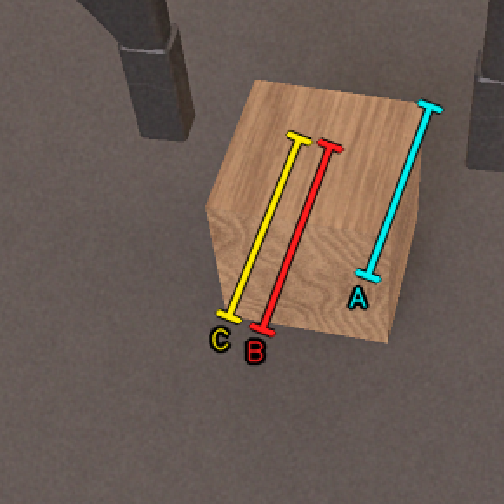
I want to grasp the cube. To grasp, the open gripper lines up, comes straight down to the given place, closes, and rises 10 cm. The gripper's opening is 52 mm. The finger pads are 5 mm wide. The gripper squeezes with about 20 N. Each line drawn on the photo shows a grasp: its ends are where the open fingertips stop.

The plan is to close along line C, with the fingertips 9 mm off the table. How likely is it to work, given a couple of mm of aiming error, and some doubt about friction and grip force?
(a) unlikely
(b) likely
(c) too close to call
b
